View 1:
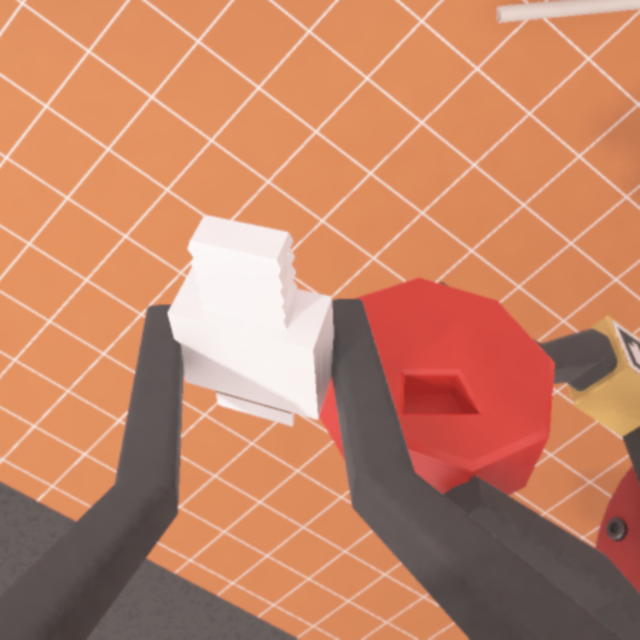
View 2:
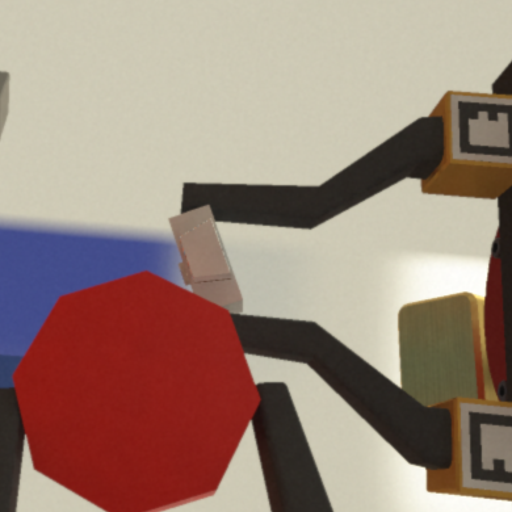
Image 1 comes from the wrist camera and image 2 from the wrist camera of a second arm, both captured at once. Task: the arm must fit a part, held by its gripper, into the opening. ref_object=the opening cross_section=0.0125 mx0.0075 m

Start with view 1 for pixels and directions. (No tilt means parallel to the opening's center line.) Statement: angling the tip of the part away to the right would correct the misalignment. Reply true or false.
false

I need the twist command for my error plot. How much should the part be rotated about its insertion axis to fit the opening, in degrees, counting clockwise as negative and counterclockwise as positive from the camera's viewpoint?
23°

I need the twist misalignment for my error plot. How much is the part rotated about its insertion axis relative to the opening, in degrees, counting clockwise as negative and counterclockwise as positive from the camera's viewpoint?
-23°

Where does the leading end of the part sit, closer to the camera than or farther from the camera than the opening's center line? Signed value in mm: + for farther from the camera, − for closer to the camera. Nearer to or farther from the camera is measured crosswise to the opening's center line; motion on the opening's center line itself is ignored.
-11

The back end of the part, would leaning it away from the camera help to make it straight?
Yes

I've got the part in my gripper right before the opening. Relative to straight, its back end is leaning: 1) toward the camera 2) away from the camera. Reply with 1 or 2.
1
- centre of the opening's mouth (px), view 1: (437, 391)
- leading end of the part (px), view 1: (263, 396)
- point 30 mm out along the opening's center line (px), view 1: (477, 261)
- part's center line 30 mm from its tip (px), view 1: (244, 271)
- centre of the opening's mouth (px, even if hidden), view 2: (177, 394)
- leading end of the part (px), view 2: (203, 251)
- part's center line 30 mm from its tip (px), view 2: (209, 280)
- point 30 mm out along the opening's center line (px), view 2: (179, 419)
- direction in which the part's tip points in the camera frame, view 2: [-0.15, -0.22, -0.96]
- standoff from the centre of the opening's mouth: 3 mm
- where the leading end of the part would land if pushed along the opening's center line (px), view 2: (203, 246)
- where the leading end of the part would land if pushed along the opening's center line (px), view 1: (262, 405)

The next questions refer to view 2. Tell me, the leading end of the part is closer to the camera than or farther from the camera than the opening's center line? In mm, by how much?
farther, 29 mm

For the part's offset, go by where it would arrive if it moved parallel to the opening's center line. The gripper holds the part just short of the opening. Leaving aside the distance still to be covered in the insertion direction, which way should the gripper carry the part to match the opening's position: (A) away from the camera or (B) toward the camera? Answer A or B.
B
